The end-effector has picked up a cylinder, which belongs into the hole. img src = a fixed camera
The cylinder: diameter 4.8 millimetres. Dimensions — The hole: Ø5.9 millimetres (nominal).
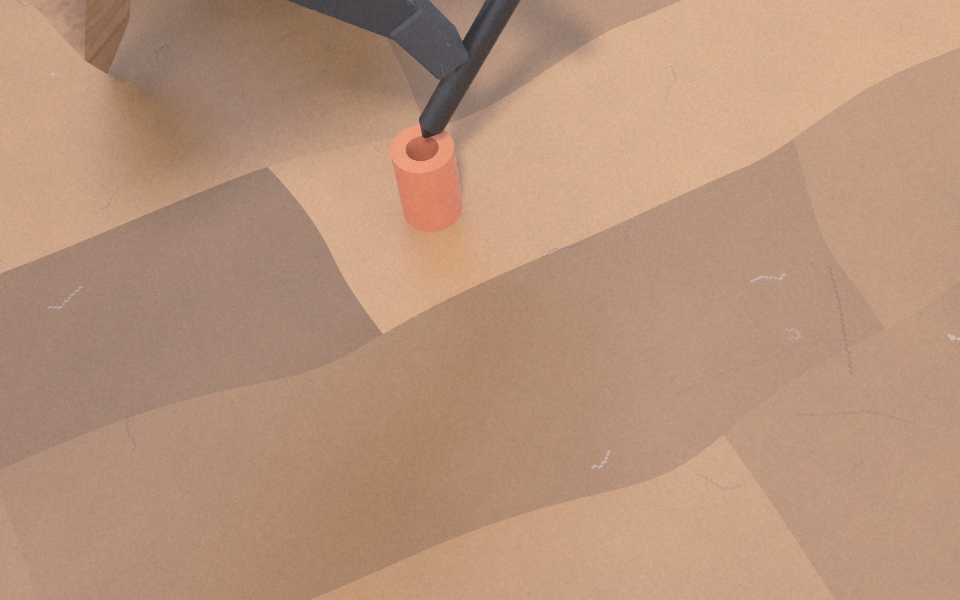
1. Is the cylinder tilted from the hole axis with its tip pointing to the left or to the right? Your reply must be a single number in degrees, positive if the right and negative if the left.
-32
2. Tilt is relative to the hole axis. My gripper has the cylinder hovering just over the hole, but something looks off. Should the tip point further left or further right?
Further right.
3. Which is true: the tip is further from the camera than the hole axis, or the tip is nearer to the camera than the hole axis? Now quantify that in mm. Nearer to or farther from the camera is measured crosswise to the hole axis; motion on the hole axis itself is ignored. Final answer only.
further, 0.9 mm
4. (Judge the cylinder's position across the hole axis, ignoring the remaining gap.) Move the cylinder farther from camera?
No
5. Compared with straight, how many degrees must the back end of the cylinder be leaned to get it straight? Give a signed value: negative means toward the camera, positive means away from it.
-5°
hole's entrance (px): (422, 148)
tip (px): (424, 136)
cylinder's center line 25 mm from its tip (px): (487, 26)
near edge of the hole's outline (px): (424, 160)
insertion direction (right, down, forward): [0.08, 0.55, 0.83]
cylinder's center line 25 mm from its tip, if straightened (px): (405, 31)
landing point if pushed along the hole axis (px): (425, 143)
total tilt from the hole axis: 32 deg
